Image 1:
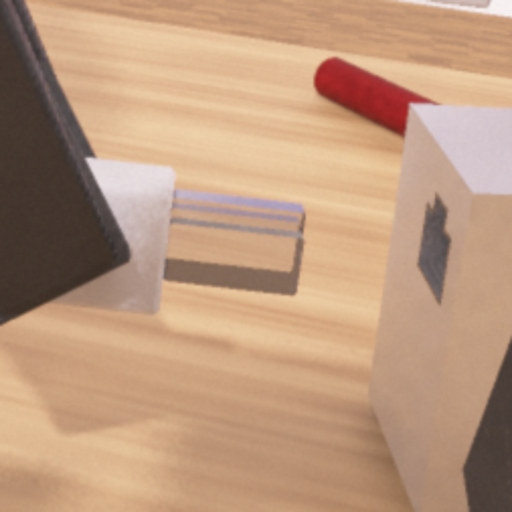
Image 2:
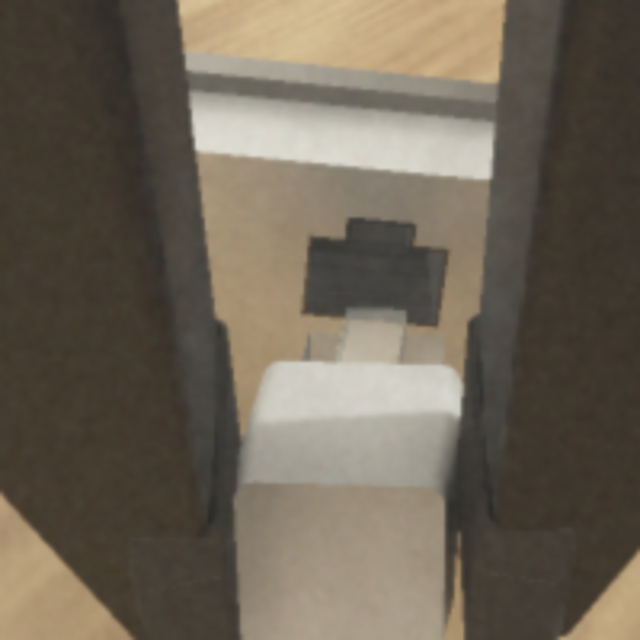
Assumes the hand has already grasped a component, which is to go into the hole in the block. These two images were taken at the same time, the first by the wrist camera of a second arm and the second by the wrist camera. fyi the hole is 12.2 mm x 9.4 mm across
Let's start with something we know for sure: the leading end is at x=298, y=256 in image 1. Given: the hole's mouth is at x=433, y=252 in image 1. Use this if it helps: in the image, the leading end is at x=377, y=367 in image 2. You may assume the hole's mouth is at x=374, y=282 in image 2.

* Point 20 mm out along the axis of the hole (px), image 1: x=260, y=244
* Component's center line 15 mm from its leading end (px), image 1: x=167, y=240
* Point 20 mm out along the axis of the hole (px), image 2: x=379, y=379
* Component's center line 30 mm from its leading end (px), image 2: x=346, y=537
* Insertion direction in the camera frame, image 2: [-0.03, -0.50, 0.86]
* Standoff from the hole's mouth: 1.55 cm
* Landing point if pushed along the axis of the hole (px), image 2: x=374, y=292
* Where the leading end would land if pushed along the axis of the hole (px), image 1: x=432, y=262
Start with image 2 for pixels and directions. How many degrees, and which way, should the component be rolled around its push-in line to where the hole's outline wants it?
7° clockwise.
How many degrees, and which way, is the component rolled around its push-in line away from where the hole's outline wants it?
7° counterclockwise.
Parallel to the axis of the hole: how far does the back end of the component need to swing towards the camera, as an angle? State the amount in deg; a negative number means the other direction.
-3
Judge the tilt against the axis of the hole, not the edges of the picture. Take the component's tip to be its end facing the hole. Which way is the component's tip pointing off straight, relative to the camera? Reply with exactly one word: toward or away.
away
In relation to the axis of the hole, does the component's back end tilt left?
Yes
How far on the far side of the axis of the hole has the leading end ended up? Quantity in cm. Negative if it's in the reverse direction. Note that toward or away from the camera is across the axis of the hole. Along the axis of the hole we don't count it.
0.11
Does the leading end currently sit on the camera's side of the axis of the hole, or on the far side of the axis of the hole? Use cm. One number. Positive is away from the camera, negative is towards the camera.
0.11
